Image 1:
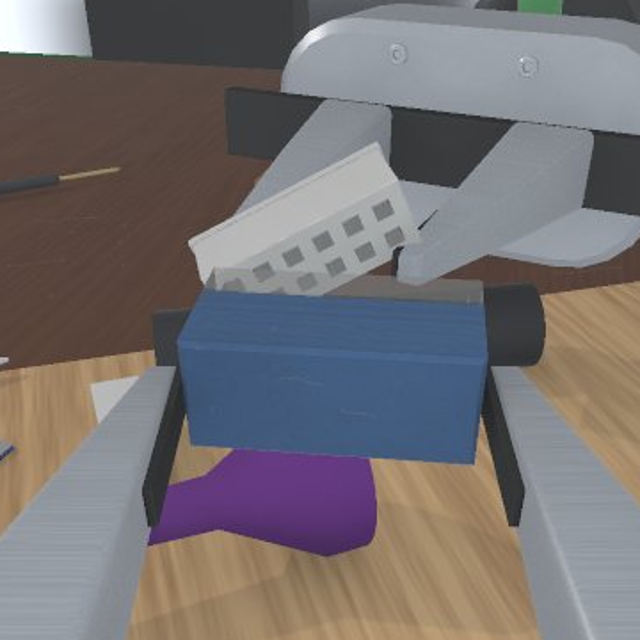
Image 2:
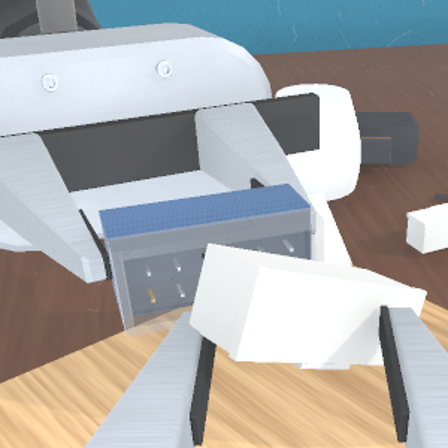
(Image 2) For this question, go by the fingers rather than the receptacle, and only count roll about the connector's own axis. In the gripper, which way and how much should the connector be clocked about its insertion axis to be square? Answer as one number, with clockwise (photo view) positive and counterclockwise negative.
-21°
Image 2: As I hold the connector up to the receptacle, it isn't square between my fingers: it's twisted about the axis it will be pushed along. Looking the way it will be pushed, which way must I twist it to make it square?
Counterclockwise
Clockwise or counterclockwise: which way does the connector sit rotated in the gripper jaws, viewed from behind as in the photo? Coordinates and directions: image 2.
Clockwise
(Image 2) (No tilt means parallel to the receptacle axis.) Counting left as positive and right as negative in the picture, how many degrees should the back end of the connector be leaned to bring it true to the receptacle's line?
19°
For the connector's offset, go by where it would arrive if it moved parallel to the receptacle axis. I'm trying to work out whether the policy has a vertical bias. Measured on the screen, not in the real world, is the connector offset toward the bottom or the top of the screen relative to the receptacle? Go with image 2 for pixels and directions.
Top
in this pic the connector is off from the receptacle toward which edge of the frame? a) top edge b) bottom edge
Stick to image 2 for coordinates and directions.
a
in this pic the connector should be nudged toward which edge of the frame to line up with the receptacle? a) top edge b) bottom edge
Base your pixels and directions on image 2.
b
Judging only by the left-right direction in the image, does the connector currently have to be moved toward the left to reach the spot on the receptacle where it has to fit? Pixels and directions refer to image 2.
Yes
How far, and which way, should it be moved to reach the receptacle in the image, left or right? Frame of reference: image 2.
7.2 mm left
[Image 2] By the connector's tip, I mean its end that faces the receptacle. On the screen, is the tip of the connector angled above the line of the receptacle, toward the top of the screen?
No
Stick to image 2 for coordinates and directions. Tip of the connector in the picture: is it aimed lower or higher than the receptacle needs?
lower
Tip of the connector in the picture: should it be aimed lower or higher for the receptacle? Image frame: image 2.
higher
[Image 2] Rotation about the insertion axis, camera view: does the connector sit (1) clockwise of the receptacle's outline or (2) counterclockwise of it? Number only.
1
